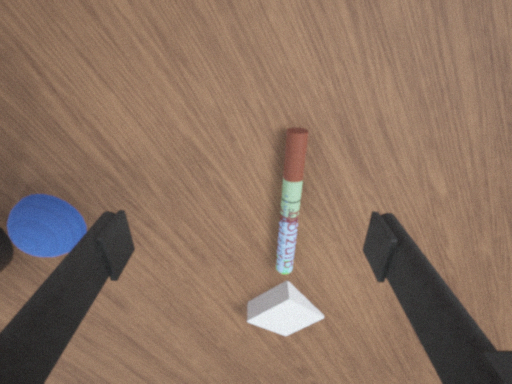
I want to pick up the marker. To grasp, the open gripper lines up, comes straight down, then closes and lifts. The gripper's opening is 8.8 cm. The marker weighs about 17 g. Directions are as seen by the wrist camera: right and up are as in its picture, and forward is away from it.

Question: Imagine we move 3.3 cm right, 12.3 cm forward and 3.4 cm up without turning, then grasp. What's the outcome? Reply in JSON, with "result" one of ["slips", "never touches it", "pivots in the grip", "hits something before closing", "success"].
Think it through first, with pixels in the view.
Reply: Open fingertips: [238, 167] and [346, 168]
Their height above the table: 0.6 cm
Way in: clear.
The fingers overlap it by 1.0 cm from their tips.
Width at the pads: 1.5 cm
Once gripped, the pads press on it head-on.
Weight: about 17 g
Center of mass: [290, 208], 3.5 cm horizontally from the middle of where it's gripped
The pads can hold that.
Answer: {"result": "success"}

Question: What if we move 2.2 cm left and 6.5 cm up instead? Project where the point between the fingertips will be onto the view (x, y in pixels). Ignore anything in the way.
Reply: [188, 57]

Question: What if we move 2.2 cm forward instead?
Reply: [249, 223]

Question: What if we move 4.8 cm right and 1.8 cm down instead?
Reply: [378, 279]

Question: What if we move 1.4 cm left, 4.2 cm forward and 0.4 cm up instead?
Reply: [224, 211]
